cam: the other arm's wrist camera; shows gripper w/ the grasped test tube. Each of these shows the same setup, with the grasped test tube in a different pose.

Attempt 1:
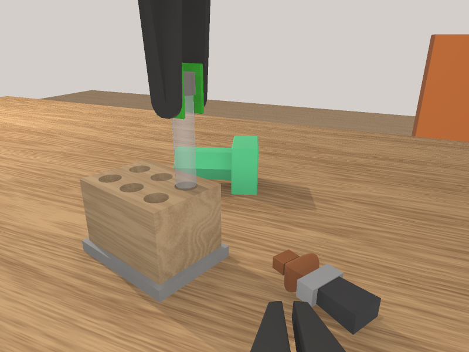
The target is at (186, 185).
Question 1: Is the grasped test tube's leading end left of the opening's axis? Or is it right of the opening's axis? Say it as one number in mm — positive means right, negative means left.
0
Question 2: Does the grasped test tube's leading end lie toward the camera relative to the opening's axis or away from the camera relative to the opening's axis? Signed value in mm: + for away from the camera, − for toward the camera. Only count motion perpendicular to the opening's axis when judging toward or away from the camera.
0
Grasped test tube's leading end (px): (186, 185)
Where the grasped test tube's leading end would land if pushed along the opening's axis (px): (186, 185)
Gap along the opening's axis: 0 mm

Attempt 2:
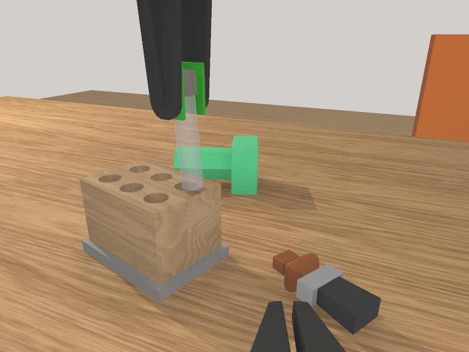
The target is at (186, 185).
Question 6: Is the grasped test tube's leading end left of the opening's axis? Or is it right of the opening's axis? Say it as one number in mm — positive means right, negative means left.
4
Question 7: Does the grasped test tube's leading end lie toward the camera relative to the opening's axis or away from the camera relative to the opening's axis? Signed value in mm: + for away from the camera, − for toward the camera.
-7
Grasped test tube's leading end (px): (192, 187)
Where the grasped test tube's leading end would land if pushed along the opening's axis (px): (193, 189)
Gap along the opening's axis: 2 mm

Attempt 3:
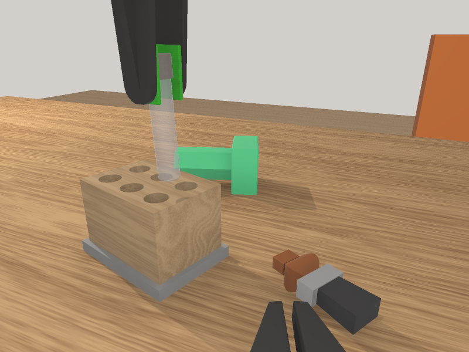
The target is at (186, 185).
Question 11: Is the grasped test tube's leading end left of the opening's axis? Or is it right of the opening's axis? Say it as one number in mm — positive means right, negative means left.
-10
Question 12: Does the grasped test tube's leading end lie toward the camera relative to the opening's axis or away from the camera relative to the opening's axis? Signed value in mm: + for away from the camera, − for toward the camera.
-12
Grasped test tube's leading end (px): (169, 177)
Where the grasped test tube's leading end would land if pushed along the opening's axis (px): (170, 193)
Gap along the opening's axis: 11 mm

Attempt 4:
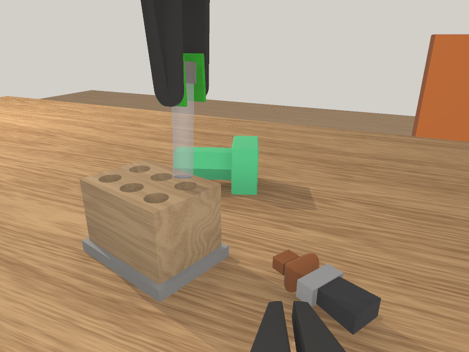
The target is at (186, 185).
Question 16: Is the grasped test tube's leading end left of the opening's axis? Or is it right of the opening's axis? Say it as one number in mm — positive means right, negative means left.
-2
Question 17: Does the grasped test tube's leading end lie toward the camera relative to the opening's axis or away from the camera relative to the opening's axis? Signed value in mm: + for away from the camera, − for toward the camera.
2
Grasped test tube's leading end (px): (182, 176)
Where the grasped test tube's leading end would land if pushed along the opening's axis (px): (183, 185)
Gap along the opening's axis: 6 mm

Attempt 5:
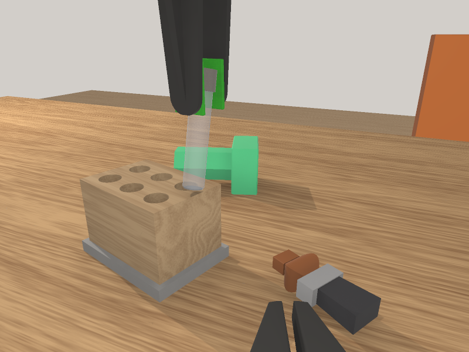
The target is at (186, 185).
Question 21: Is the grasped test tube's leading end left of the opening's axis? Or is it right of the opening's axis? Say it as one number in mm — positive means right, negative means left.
4
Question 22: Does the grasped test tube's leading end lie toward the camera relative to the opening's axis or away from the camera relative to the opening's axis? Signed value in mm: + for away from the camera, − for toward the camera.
-13
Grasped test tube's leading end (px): (193, 187)
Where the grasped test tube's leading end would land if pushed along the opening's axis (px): (193, 193)
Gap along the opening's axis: 4 mm

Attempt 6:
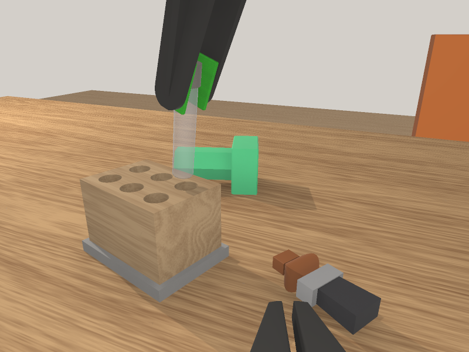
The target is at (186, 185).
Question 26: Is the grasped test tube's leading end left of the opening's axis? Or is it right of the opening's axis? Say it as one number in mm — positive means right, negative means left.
-2
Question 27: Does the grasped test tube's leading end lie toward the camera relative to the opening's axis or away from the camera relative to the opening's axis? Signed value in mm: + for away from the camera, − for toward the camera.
2
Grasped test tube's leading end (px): (182, 174)
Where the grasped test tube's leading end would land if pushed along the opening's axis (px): (183, 185)
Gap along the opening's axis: 8 mm

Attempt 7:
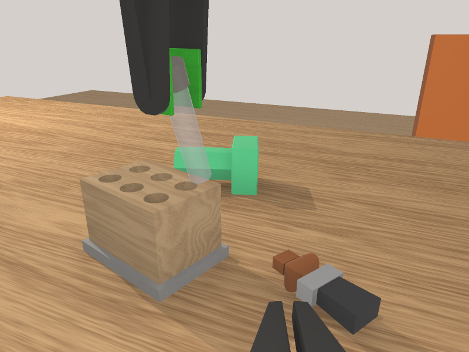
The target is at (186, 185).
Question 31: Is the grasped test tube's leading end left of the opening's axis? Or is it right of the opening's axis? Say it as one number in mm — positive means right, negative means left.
9
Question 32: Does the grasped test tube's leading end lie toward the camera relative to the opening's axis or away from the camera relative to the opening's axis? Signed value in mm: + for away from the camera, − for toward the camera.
-16
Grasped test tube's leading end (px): (200, 177)
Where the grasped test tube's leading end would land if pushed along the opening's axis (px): (201, 195)
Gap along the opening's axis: 12 mm

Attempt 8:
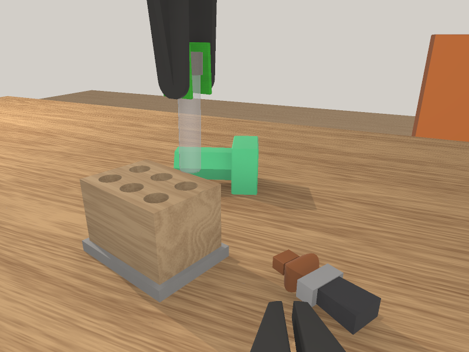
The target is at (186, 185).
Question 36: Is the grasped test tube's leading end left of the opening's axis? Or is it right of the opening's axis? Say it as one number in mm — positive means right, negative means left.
3
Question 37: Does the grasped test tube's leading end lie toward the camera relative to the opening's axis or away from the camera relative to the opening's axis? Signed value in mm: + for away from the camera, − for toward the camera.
-2
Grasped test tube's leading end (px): (190, 170)
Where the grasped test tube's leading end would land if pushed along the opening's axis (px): (190, 187)
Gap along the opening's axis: 12 mm
